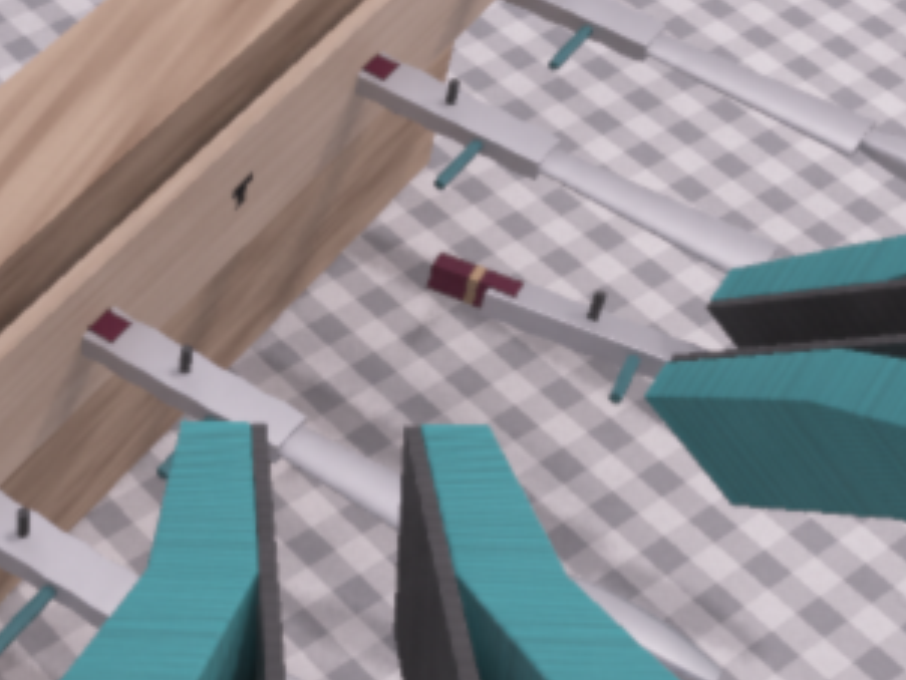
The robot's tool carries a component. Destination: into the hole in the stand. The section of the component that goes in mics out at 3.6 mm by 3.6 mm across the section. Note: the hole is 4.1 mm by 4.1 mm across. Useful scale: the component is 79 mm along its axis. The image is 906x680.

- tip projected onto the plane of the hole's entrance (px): (244, 173)
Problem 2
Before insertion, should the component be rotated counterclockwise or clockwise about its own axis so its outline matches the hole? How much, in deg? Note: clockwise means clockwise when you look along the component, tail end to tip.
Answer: Hard to tell from this view: probably between 5° counterclockwise and 48° counterclockwise. A closer look or another angle would help.
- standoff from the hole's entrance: 24.4 mm
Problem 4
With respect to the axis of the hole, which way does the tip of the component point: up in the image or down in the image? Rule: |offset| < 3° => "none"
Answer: down
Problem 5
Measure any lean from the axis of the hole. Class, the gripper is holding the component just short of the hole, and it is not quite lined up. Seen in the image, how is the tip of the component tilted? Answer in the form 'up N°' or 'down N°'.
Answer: down 7°
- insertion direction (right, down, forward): [-0.81, -0.46, 0.38]
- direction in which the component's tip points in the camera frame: [-0.90, -0.36, 0.25]
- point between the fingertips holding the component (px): (732, 386)
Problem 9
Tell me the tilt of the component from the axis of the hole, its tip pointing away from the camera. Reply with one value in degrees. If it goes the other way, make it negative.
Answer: -8
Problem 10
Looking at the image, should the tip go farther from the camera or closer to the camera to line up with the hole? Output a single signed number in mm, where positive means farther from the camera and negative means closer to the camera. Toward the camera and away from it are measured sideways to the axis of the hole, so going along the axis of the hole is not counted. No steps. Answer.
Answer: 2.0
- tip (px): (431, 271)
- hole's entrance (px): (241, 193)
